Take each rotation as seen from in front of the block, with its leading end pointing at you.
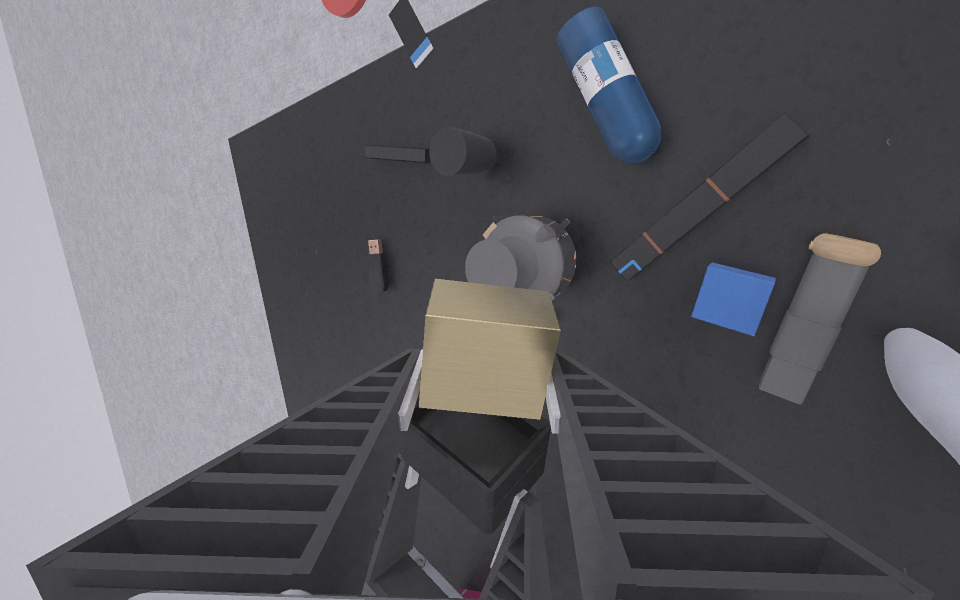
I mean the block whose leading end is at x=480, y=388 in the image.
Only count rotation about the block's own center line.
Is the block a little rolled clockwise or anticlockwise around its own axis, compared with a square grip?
clockwise
